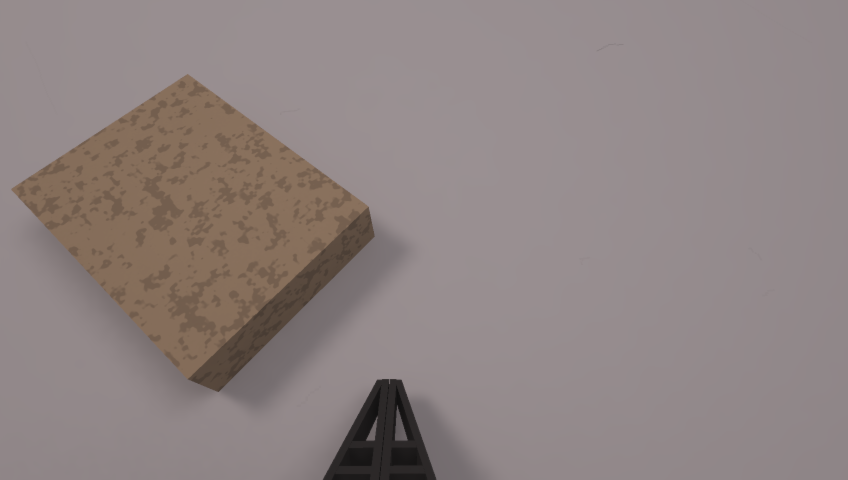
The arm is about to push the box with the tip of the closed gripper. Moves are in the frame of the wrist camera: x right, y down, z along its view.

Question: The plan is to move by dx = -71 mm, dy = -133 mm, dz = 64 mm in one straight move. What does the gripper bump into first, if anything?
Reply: The box

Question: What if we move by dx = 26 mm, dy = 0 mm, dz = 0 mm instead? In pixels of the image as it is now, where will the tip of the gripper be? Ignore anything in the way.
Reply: (478, 389)
